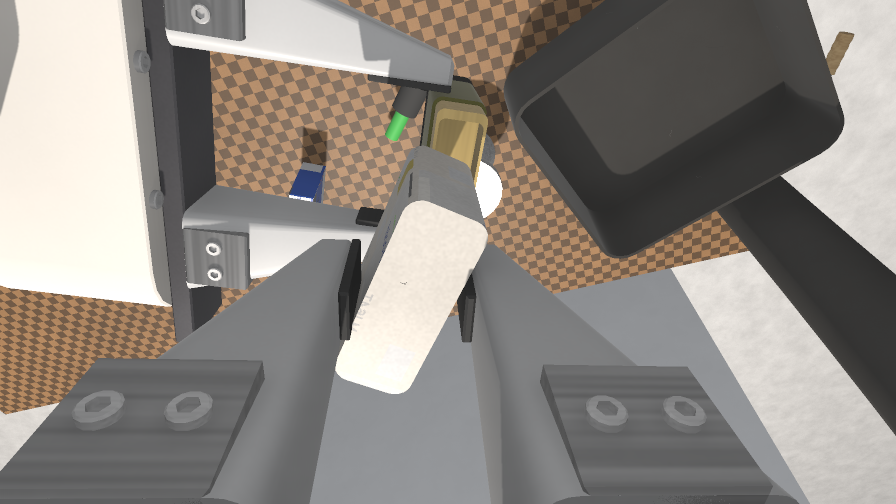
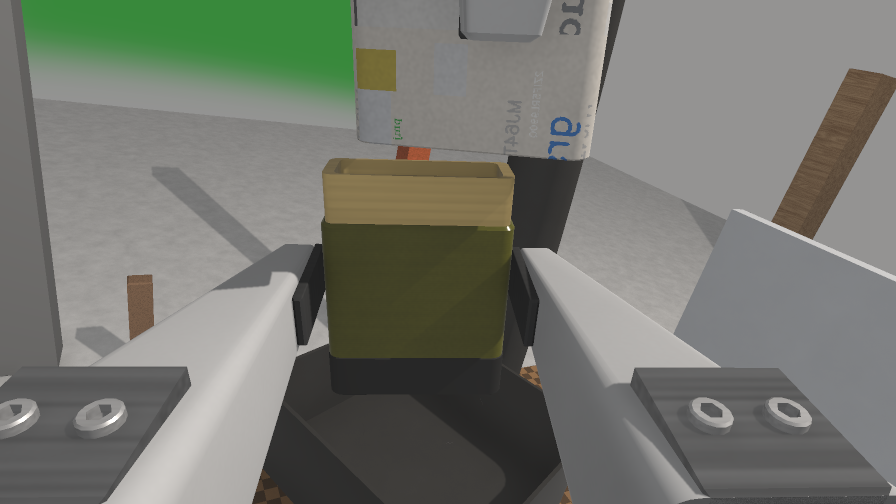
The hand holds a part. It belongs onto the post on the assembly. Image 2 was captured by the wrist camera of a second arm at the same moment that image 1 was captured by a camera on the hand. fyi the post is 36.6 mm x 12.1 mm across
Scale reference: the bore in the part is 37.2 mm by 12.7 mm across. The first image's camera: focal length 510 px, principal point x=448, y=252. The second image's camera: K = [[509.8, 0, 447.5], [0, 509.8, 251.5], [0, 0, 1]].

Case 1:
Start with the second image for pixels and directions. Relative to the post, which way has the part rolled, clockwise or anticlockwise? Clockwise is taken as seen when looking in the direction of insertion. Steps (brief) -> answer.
Across its leading end, its midline runs from x=367, y=133 to x=588, y=151
Matched to the post, that would run from x=359, y=139 to x=583, y=143
So it's rolled about 16° clockwise
Answer: Clockwise
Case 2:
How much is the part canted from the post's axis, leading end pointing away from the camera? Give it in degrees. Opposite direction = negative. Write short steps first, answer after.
If it were straight, the part would be seen about 78° from end-on
It's seen about 77° from end-on
Its rear end leans 78 - 77 = 1° nearer to the camera, so its leading end points further from the camera
Answer: 1
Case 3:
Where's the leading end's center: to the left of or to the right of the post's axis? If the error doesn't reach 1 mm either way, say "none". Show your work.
Leading end at x=473, y=141, post at x=419, y=167
Gap along the axis ≈ 7.3 mm
Pushed straight on, it lands at x=470, y=181
Its miss has a component of 51.7 px to the right
Scale that way ≈ 5.26 px/mm
Offset = 51.7 / 5.26 = 9.8 mm
Answer: Right
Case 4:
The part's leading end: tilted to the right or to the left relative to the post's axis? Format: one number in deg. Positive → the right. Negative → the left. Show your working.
Leading end at x=473, y=141
10 mm back along its center line: x=476, y=82
If it were straight, that would be at x=476, y=82
The difference has a component of 0.5 px to the left
At about 5.92 px/mm, that's 0.5 / 5.92 = 0.1 mm
Its rear end leans asin(0.1 / 10) = 1° that way, so its leading end points to the right
Answer: 1
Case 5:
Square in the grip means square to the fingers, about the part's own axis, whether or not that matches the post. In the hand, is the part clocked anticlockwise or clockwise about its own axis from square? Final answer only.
Clockwise
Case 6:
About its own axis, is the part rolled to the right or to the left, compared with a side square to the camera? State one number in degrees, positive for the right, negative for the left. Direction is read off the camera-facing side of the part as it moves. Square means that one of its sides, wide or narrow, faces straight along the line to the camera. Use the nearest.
-10
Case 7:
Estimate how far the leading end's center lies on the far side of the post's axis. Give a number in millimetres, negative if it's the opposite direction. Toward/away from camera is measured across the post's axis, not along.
-8.2
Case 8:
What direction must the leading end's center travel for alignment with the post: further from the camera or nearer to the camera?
Further
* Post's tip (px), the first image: x=451, y=185
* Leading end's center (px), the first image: x=411, y=228
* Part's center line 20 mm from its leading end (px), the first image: x=409, y=267
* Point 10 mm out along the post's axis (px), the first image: x=454, y=200
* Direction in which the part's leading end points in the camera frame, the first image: [-0.04, -0.44, 0.89]
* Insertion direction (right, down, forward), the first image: [-0.05, -0.45, 0.89]
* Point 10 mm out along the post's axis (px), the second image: x=420, y=116
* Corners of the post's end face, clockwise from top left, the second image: x=330, y=157, x=506, y=162, x=516, y=178, x=320, y=174
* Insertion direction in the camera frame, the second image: [-0.04, 0.91, 0.41]
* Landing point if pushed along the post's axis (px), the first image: x=411, y=216
